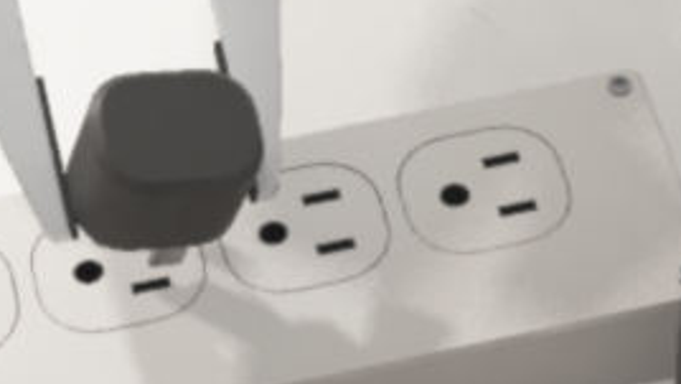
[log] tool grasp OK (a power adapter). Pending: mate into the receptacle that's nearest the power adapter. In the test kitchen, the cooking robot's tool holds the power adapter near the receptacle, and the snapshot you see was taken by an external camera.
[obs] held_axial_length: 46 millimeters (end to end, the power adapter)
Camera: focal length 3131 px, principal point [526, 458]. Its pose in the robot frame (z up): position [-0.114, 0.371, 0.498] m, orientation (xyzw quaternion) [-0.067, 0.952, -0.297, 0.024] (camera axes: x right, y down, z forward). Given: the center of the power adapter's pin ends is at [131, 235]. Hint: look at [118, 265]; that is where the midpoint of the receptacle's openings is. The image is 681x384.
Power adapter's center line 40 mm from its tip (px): [172, 141]
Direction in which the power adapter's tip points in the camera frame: [-0.29, 0.36, 0.89]
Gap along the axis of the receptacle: 6.3 mm
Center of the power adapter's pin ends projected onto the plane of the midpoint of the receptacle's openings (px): [135, 255]
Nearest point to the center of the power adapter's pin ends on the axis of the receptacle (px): [114, 245]
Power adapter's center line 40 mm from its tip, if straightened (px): [107, 95]
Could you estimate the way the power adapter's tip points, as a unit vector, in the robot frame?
[0.33, -0.17, -0.93]
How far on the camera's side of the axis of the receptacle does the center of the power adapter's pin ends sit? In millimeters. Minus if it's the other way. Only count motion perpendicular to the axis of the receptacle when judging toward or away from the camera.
-1.7
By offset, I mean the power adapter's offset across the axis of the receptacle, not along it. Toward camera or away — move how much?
1.7 mm toward the camera.
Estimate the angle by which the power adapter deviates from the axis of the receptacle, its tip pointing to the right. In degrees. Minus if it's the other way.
-14
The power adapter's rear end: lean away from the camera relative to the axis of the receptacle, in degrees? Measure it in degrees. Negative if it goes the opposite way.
-16
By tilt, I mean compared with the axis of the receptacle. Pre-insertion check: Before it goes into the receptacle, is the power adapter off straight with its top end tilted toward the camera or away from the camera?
Its top end is tilted 16° toward the camera.
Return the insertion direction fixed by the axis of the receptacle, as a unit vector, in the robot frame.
[0.00, 0.00, -1.00]
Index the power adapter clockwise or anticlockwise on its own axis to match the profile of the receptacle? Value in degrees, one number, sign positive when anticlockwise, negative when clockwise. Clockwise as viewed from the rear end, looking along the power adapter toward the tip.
0
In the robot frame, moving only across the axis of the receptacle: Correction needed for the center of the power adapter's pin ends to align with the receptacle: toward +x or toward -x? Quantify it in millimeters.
+x, 2.7 mm
